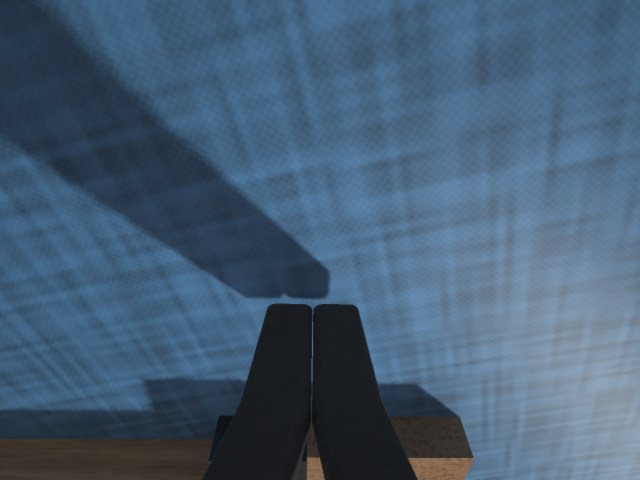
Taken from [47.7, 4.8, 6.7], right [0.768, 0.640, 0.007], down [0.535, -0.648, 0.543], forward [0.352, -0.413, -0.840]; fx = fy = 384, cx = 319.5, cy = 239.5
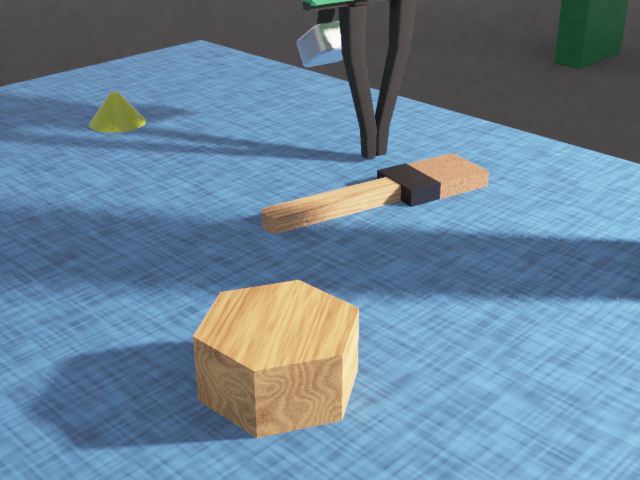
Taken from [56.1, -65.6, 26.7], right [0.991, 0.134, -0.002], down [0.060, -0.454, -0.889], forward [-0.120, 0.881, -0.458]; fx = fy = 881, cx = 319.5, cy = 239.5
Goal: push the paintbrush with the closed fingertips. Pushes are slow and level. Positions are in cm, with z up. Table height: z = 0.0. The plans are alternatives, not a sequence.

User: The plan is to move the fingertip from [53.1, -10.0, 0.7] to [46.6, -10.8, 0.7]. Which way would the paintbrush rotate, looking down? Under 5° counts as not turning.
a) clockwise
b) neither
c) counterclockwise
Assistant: a

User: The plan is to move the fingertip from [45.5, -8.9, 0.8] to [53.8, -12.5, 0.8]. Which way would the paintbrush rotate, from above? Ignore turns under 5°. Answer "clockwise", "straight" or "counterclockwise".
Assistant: counterclockwise

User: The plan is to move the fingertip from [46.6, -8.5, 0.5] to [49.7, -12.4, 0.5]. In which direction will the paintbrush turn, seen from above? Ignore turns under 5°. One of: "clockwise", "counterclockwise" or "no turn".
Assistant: counterclockwise
